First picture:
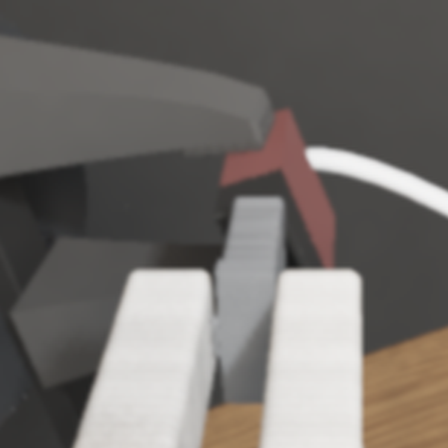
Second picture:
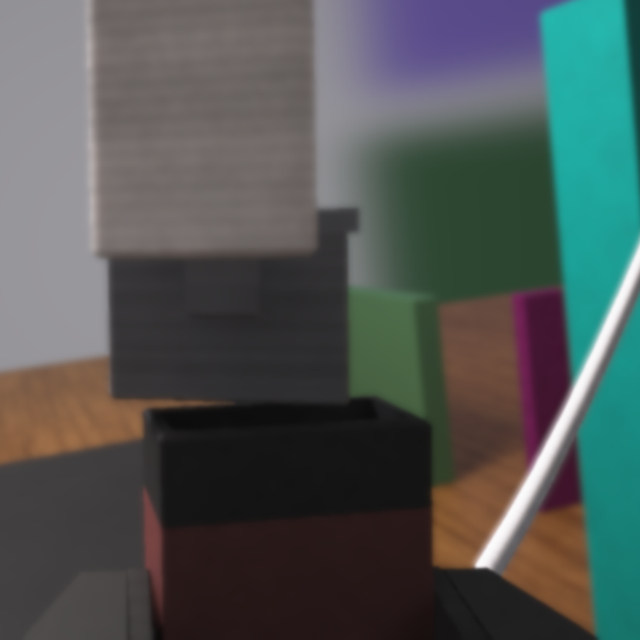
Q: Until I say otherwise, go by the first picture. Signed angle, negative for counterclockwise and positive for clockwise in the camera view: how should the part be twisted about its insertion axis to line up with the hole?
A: -19.0°
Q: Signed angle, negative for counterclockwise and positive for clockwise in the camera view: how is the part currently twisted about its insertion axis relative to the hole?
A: 19.0°
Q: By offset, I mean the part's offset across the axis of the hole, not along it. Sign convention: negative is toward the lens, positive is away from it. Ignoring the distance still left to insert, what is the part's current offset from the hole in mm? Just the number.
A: -4
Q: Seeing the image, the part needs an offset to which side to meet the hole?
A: The right
